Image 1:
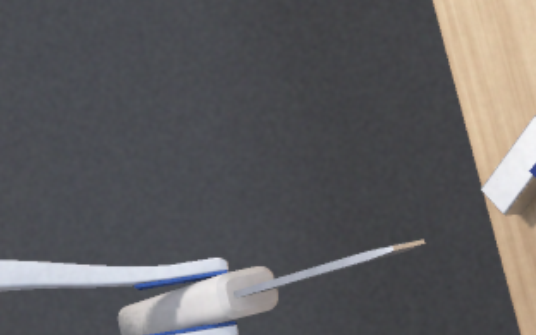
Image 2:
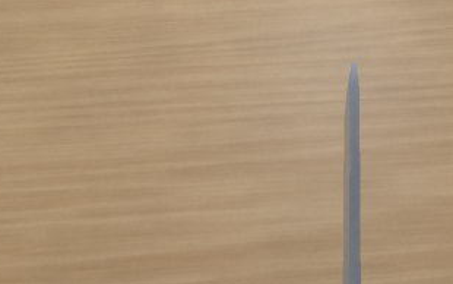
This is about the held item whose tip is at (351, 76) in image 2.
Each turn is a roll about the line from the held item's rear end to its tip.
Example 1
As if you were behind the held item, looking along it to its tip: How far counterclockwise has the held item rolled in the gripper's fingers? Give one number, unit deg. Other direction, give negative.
-6
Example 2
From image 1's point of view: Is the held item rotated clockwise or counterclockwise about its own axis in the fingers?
Counterclockwise
